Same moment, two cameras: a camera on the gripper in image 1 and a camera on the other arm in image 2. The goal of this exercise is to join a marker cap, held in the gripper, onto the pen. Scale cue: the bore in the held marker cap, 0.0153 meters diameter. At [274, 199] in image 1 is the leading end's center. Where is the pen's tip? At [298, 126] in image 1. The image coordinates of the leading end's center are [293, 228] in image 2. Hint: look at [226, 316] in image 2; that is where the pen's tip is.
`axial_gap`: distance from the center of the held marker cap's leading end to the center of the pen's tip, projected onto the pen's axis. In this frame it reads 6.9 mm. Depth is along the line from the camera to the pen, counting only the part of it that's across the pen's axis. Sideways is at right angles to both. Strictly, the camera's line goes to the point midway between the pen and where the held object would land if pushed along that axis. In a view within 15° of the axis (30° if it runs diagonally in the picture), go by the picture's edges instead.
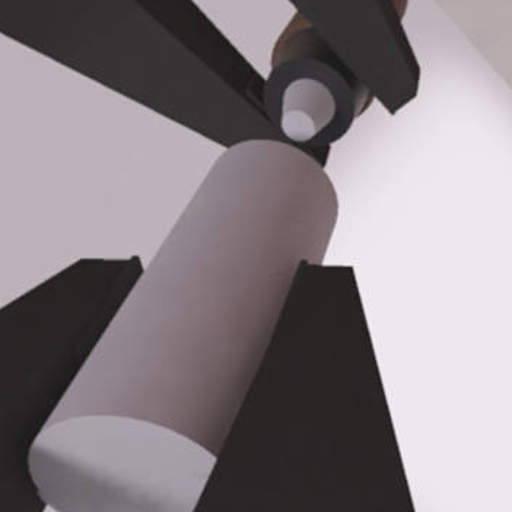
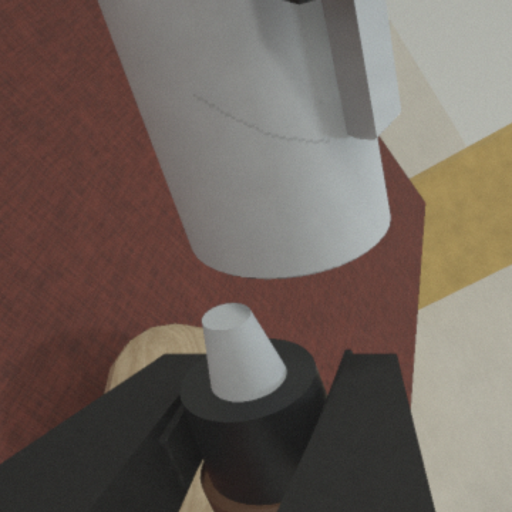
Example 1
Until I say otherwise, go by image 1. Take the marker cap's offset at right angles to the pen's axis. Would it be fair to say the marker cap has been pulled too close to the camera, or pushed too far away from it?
pushed
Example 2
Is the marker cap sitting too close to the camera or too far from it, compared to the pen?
Too far
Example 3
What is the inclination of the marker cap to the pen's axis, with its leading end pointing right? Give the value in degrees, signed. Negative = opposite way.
0
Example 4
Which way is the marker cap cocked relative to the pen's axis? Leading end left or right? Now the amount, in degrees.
0 degrees
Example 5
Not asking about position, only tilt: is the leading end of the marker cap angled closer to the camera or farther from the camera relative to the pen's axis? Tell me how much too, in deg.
0 degrees
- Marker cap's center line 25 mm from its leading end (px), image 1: [222, 308]
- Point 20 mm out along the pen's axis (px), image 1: [262, 197]
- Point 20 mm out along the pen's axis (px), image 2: [147, 102]
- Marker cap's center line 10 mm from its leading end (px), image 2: [265, 120]
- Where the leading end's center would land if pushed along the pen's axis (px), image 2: [310, 291]
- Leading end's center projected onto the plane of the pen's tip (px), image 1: [286, 175]
